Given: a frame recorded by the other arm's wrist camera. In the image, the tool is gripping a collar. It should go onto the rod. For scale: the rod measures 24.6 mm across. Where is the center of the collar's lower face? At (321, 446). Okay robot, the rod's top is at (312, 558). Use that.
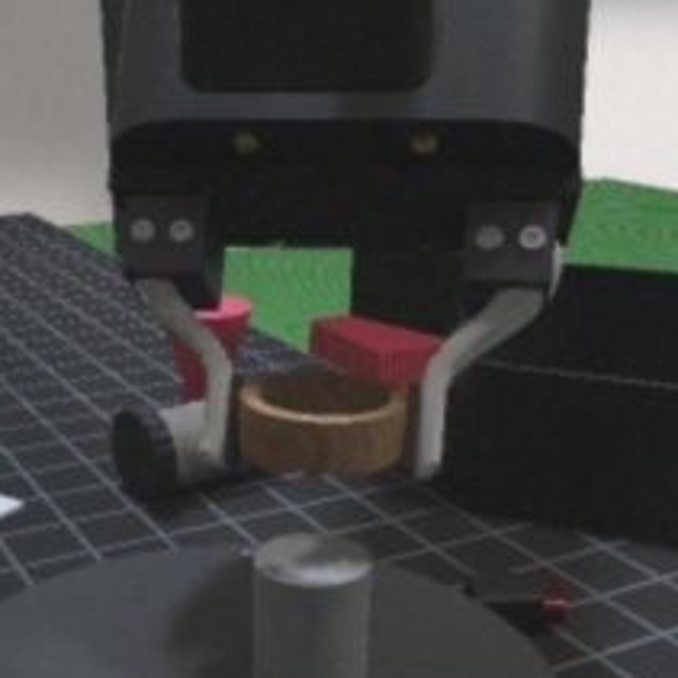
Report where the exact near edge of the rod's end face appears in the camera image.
(311, 586)
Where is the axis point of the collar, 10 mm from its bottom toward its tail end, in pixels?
(323, 399)
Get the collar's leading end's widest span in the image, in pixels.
164
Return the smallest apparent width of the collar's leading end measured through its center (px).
56
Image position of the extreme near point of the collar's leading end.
(320, 476)
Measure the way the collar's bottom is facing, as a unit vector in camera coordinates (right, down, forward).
[-0.02, 0.89, 0.46]
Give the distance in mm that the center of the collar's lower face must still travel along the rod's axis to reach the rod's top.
21.5 mm
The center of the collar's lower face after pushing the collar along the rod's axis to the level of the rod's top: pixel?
(318, 540)
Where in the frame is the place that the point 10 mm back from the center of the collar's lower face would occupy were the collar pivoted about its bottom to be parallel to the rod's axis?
(322, 399)
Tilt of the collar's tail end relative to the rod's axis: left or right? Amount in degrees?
1 deg right
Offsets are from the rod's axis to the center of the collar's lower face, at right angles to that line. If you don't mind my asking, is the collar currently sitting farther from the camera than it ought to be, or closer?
farther
